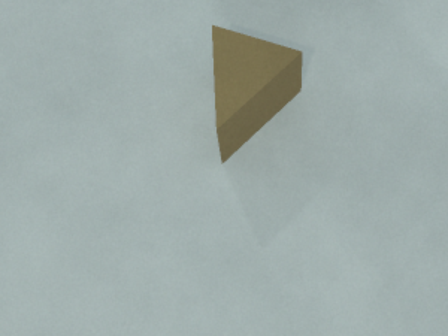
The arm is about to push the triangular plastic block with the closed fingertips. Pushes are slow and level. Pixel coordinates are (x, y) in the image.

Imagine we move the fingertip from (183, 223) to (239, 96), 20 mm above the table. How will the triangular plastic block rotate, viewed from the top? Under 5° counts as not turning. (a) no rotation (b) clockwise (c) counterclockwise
a
